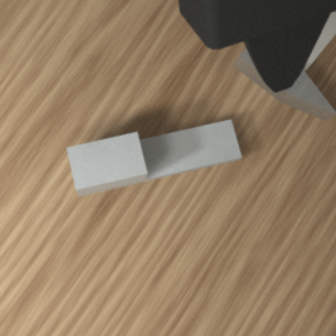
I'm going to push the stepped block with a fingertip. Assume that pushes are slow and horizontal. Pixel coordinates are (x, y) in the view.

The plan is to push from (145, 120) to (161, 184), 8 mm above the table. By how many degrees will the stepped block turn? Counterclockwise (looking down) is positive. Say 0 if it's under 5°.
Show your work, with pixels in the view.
In the view, it goes mostly down.
The center of mass is at (131, 161).
The push's line passes right of the center of mass.
Pushing down, right of the center of mass, turns it clockwise.
Answer: -40
